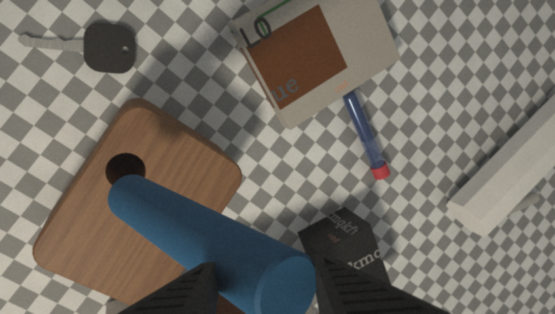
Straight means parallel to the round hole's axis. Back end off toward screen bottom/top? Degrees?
Toward screen top, 2°
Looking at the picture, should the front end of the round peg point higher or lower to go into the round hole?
higher
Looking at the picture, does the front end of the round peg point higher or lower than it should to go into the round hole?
lower
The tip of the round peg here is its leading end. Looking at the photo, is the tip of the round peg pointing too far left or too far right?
It's pointing too far left.
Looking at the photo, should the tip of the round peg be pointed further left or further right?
It should be pointed further right.
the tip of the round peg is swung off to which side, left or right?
left
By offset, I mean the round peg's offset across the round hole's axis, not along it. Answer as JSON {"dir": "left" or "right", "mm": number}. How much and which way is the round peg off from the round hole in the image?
{"dir": "right", "mm": 1.9}
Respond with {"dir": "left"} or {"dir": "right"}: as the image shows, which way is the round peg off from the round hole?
{"dir": "right"}
